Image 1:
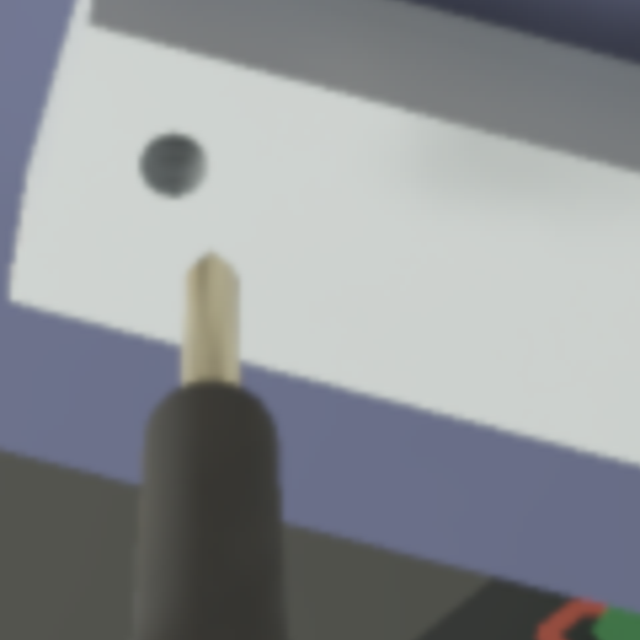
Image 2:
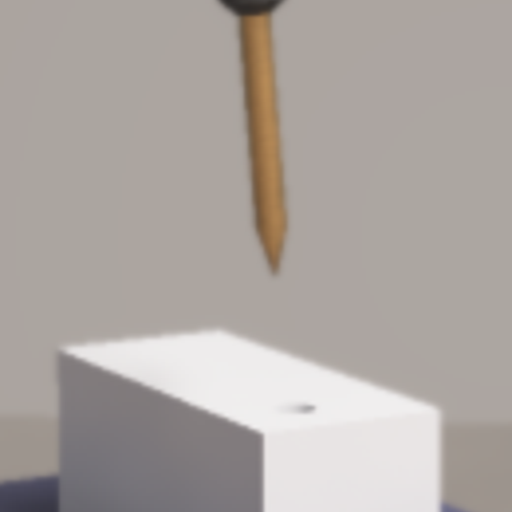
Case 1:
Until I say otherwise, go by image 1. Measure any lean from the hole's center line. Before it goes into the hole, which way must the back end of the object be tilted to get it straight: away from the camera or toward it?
The back end must be tilted 6° away from the camera.
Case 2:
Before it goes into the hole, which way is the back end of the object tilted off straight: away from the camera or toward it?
The back end is tilted 6° toward the camera.
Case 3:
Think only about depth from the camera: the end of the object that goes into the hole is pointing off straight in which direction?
Away from the camera
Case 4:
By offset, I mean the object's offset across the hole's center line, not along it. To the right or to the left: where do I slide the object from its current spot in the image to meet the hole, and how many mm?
To the left, 3.3 mm
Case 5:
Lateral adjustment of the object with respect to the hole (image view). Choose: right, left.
Left
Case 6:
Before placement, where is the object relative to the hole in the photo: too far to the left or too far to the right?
It's too far to the right.
